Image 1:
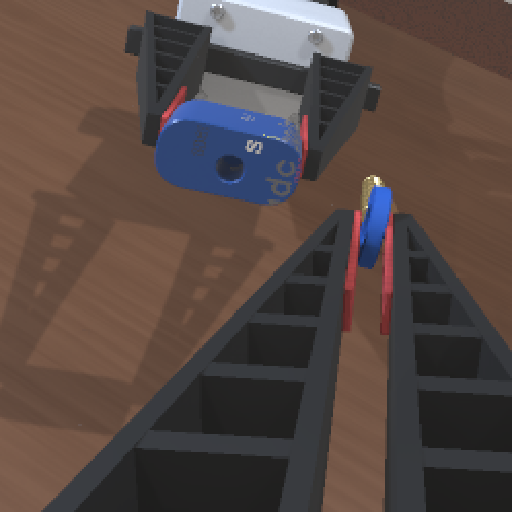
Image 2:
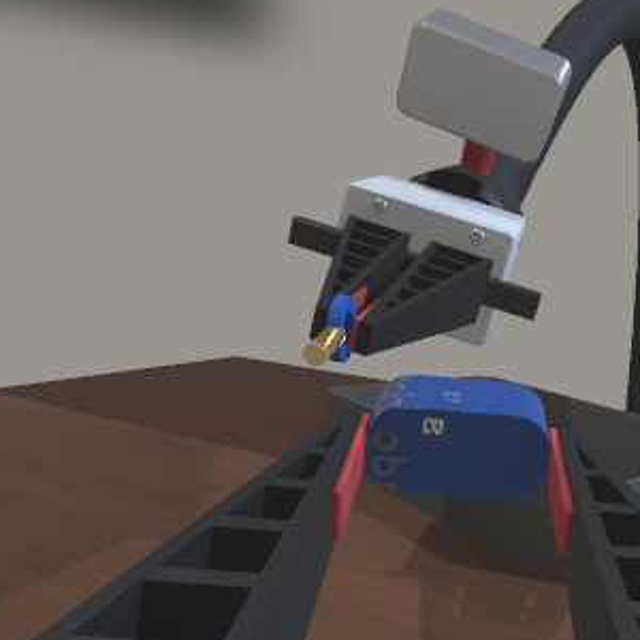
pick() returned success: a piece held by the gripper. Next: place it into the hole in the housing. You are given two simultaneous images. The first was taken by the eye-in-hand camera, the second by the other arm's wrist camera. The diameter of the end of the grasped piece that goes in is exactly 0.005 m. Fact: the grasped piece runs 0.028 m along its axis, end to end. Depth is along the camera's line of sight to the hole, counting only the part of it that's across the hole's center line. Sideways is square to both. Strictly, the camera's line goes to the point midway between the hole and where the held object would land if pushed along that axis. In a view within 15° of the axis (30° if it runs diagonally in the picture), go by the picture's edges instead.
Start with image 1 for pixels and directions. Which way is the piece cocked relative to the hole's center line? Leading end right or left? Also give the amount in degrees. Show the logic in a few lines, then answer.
Leading end at [373, 186]
20 mm back along its center line: [373, 226]
If it were straight, that would be at [382, 226]
The difference has a component of 9.4 px left
At about 5.35 px/mm, that's 9.4 / 5.35 = 1.8 mm
Its tail end leans asin(1.8 / 20) = 5° that way, so its leading end points right
Final answer: 5 deg right
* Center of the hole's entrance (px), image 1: [229, 169]
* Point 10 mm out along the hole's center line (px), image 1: [224, 186]
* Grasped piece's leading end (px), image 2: [314, 354]
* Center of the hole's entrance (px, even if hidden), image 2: [457, 423]
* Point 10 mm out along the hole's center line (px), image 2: [459, 403]
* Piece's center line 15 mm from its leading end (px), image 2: [335, 334]
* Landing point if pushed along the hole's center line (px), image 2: [301, 374]
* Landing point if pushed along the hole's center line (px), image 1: [369, 167]
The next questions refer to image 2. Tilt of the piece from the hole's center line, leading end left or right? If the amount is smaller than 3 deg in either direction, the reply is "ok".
Left
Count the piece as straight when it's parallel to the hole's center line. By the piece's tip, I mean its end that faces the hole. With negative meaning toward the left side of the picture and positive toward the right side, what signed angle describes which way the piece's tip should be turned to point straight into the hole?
+5°
